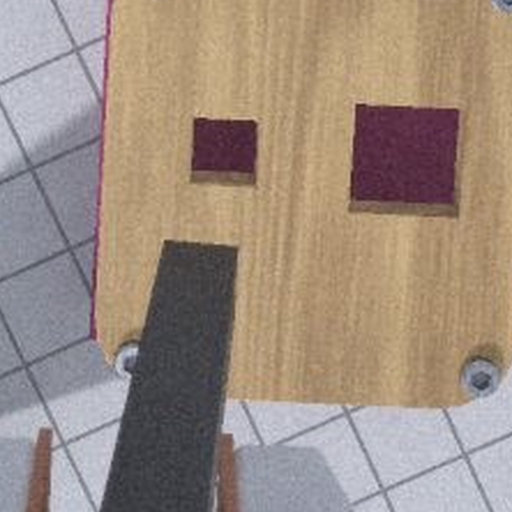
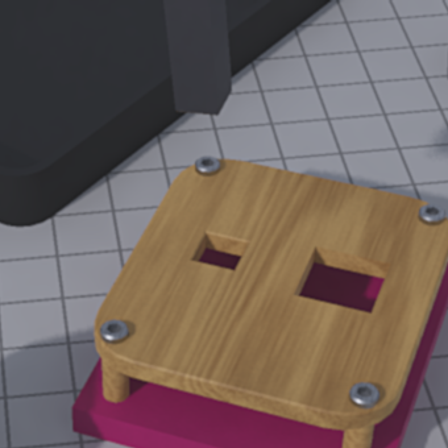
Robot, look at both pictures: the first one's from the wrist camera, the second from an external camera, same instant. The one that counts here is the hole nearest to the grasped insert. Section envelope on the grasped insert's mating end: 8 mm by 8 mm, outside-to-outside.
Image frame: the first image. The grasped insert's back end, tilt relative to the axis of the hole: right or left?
Left
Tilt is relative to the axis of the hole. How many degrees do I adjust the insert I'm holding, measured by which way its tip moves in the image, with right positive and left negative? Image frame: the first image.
-6°
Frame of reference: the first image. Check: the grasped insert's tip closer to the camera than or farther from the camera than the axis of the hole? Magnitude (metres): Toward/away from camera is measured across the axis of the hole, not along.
0.001 m closer
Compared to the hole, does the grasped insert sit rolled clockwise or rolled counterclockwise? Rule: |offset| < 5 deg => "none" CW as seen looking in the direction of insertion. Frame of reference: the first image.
none
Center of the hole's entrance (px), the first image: [225, 152]
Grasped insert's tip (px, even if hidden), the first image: [199, 276]
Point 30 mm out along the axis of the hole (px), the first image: [236, 262]
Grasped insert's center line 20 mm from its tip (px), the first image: [181, 384]
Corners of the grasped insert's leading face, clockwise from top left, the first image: [169, 242], [233, 247], [230, 310], [166, 304]
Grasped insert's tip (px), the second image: [204, 102]
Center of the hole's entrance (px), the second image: [220, 250]
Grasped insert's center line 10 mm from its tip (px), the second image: [199, 54]
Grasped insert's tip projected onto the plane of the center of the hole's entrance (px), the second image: [200, 245]
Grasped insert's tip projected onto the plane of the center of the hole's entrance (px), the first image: [194, 150]
